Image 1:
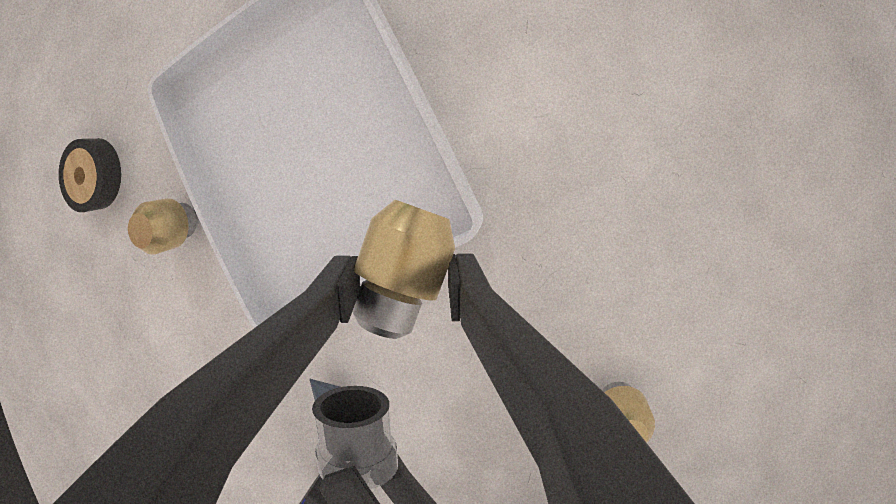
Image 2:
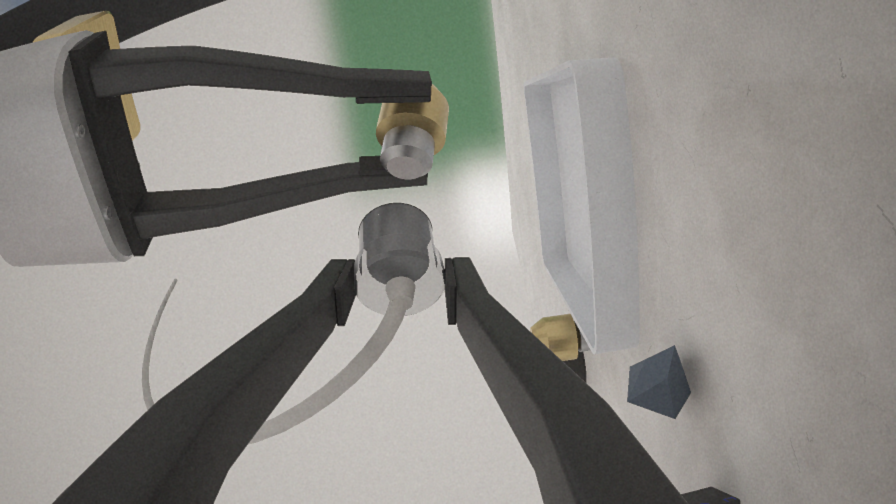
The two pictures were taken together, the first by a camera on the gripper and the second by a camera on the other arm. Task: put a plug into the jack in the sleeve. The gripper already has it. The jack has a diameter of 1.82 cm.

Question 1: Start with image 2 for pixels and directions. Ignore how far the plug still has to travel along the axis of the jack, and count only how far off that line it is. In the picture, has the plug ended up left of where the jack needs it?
No
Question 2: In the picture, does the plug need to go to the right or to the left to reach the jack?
It needs to go to the left.
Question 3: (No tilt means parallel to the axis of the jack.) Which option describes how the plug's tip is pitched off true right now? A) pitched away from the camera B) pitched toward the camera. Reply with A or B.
A
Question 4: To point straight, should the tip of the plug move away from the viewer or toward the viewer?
toward
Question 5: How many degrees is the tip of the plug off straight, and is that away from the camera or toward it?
20°, away from the camera
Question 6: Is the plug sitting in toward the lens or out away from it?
in
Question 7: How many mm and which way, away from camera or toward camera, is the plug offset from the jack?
9 mm toward the camera.
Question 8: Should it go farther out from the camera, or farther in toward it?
Farther out from the camera, 9 mm.
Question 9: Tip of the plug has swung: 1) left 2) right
1
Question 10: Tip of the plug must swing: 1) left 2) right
2
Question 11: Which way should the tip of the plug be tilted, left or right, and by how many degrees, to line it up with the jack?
Right, 12 degrees
